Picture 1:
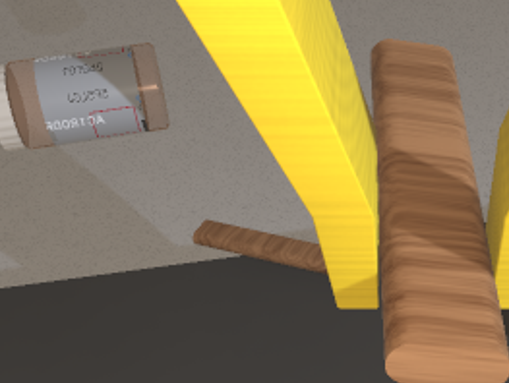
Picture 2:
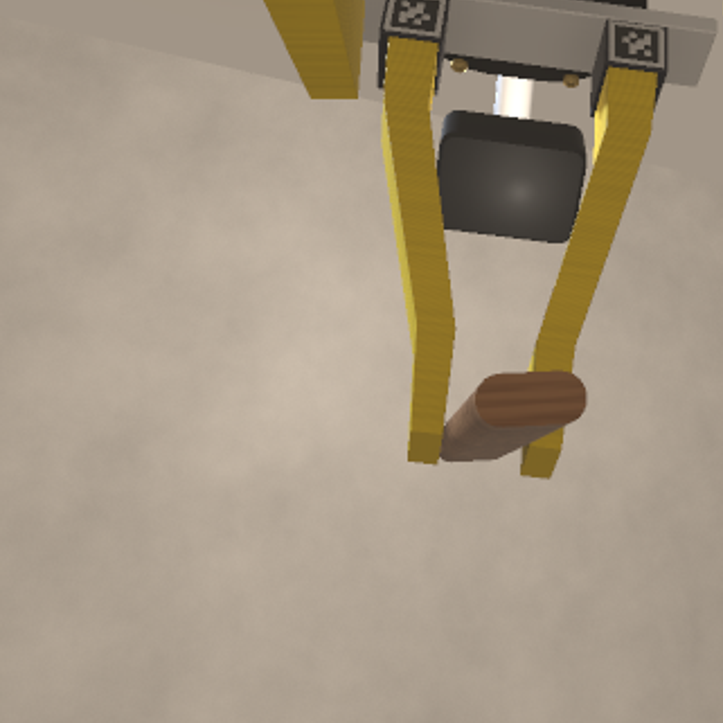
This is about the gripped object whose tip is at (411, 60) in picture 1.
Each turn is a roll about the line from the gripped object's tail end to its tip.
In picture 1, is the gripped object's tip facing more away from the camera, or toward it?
Away

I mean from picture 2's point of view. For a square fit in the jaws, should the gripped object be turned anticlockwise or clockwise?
Clockwise

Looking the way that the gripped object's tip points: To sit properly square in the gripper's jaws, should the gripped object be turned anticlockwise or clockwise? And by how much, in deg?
Anticlockwise, 10 degrees
